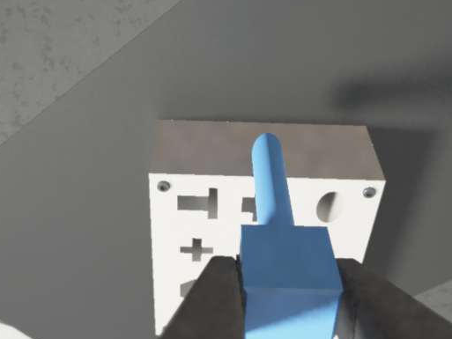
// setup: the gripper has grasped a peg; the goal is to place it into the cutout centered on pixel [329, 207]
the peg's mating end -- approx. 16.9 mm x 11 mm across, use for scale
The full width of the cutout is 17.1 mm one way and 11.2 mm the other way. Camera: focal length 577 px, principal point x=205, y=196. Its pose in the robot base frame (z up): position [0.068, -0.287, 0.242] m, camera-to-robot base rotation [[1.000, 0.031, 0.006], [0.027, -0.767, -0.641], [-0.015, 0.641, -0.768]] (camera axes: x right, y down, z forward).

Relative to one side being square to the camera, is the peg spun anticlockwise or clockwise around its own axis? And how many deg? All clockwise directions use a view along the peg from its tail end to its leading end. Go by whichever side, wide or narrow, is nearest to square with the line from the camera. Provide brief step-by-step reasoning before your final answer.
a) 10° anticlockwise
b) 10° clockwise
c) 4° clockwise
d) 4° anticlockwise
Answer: Across its leading end, its midline runs from x=254, y=151 to x=278, y=152
Square to the camera, that would run from x=254, y=153 to x=278, y=150
So it's rolled about 10° clockwise
Answer: b
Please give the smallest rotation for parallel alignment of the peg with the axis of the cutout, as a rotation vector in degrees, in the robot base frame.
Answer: [6, 1, 0]
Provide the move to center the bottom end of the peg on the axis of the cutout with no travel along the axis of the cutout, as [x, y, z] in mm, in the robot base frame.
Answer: [28.7, -28.1, 0.0]
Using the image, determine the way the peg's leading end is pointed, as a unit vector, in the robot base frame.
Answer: [0.01, -0.11, -0.99]
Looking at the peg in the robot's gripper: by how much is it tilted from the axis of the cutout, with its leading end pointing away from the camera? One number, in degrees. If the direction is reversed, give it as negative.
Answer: 6
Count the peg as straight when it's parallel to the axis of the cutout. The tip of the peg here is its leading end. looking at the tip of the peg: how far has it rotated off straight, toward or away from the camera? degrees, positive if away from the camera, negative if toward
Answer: +6°
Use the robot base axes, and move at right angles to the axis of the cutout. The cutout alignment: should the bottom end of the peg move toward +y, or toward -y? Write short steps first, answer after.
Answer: Move to the right ≈ 20.3 mm, along [0.96, 0.26, 0.00]
Move further from the camera ≈ 34.7 mm, along [0.26, -0.96, 0.00]
y: 20.3 × 0.26 + 34.7 × -0.96 = -28.0 mm
Answer: -y
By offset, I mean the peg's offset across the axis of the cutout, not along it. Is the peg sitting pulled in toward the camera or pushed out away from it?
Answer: Pulled in toward the camera, 34.7 mm.
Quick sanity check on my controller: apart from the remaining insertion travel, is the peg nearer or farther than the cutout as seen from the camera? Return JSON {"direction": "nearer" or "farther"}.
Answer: {"direction": "nearer"}
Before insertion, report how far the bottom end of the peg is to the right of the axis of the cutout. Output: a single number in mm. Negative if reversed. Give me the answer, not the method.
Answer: -20.3
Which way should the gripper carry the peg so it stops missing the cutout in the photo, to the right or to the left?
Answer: It should carry it to the right.
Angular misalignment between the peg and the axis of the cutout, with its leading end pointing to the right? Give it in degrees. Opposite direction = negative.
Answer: -1
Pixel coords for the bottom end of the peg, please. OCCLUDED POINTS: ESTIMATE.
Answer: x=266, y=151
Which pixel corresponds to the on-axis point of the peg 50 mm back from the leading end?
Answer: x=276, y=232
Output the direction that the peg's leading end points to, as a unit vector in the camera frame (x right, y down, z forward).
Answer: [0.03, -0.55, 0.83]
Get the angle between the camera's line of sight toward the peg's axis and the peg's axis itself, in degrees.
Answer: 30°
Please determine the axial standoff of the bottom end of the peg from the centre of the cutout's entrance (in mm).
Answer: 1.9 mm
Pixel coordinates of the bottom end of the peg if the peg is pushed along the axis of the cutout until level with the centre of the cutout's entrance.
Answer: x=266, y=148
